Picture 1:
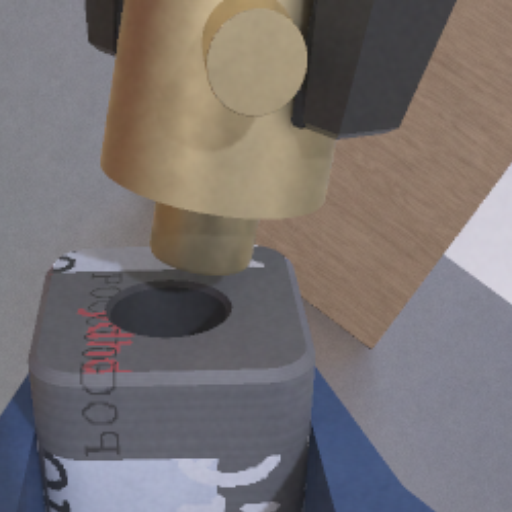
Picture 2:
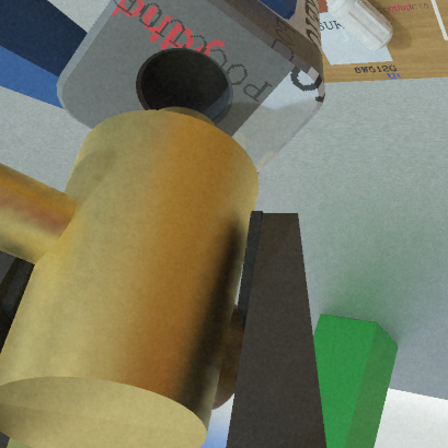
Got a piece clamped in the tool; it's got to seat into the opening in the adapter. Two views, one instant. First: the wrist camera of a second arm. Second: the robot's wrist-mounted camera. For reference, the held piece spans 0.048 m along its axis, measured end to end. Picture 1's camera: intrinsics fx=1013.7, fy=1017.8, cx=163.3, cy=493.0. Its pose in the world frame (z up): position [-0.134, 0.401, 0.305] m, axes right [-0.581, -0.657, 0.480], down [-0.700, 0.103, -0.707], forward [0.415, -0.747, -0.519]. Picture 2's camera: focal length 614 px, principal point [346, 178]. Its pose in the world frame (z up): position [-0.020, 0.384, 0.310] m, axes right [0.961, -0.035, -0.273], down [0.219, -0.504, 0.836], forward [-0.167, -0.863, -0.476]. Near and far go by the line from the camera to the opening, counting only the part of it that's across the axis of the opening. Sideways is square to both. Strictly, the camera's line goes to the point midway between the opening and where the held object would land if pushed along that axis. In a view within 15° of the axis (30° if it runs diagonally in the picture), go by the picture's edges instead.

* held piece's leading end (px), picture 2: [183, 134]
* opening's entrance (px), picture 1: [168, 307]
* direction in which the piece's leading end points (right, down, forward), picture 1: [-0.14, 0.82, 0.55]
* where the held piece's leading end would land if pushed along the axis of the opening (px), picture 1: [199, 295]
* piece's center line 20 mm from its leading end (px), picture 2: [155, 229]

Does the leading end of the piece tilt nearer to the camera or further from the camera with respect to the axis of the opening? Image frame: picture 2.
nearer
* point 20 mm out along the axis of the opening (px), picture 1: [164, 145]
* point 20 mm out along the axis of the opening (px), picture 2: [164, 161]

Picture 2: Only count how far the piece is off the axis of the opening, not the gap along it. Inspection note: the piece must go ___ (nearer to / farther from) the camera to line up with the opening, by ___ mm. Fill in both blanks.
Nearer to, 4.9 mm

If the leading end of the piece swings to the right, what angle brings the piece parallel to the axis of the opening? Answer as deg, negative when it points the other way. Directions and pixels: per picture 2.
-1
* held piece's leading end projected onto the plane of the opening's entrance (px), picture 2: [188, 118]

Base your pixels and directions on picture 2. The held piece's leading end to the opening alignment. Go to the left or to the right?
left
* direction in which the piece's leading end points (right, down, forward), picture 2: [0.01, -0.72, 0.69]
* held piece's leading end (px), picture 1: [199, 256]
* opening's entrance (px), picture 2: [185, 91]
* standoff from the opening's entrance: 5.3 mm
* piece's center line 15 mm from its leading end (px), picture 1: [220, 132]

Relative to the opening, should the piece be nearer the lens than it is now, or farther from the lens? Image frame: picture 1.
Nearer
